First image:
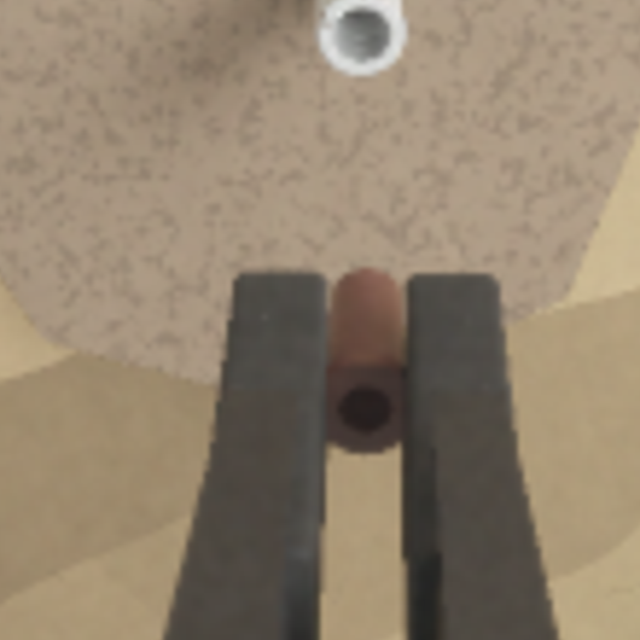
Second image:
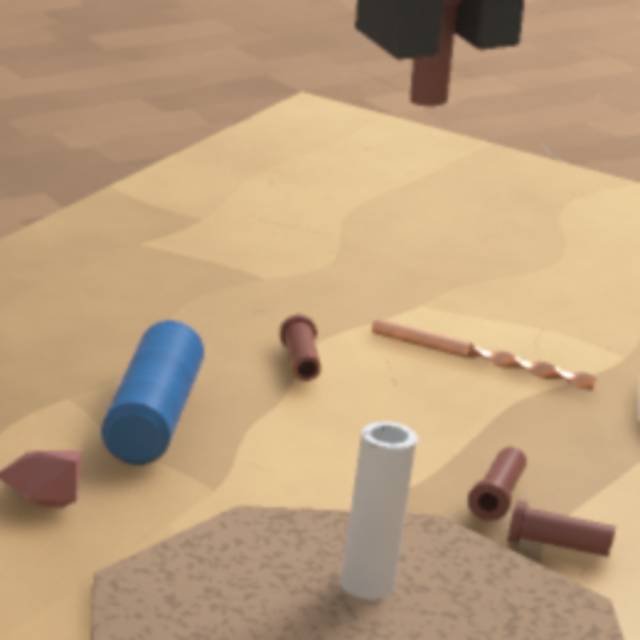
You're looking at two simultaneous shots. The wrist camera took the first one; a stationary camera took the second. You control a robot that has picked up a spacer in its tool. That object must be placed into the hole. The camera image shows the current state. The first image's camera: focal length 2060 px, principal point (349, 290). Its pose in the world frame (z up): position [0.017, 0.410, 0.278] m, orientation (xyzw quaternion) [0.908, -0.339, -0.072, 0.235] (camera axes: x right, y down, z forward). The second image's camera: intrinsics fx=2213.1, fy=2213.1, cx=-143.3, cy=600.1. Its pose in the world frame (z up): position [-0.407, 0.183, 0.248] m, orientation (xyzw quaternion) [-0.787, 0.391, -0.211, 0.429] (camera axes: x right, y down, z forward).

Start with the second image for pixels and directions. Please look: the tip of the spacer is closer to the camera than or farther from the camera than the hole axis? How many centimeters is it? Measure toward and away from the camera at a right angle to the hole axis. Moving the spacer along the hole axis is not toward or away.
0.07 cm closer
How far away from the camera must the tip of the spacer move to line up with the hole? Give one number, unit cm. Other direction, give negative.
0.07
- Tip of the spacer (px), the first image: (366, 300)
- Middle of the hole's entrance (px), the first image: (361, 36)
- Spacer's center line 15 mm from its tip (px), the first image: (365, 377)
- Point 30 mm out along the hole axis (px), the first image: (369, 134)
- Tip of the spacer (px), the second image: (428, 100)
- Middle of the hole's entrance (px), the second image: (389, 434)
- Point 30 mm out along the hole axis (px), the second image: (409, 295)
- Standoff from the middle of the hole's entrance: 6.87 cm
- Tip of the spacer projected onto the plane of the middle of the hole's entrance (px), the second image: (380, 435)
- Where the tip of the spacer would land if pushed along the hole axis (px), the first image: (347, 35)
